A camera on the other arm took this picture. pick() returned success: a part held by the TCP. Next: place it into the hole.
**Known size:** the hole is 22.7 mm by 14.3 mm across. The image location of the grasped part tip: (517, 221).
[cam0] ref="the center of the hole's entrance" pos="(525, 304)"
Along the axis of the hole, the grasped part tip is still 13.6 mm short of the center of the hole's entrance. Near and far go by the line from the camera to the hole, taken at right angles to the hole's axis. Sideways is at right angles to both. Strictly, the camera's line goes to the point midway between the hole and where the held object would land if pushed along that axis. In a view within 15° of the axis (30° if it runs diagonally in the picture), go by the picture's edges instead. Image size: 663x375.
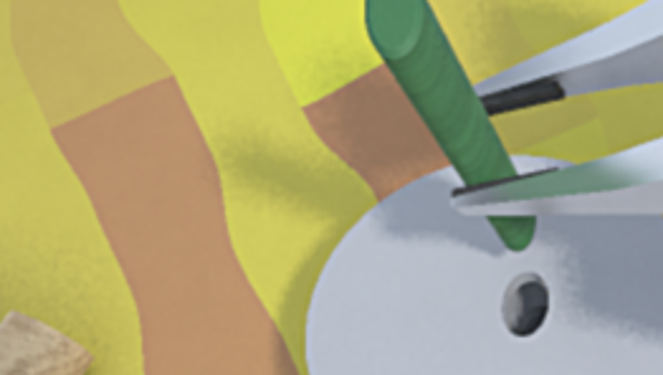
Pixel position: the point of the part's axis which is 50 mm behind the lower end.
(466, 133)
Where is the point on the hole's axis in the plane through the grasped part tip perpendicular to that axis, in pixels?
(515, 277)
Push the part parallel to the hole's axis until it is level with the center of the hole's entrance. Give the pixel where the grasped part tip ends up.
(527, 249)
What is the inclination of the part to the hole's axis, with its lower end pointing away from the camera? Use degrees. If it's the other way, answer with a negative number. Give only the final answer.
12
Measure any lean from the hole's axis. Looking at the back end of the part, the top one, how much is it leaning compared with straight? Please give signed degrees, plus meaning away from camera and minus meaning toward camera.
-12°
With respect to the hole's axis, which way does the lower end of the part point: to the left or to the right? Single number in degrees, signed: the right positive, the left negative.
6
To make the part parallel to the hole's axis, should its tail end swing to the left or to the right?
right
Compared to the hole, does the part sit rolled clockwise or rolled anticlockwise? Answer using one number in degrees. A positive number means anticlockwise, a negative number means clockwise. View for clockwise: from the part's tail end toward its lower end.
3
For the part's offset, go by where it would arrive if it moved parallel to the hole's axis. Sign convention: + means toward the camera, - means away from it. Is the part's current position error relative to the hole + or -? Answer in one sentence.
The error is -.
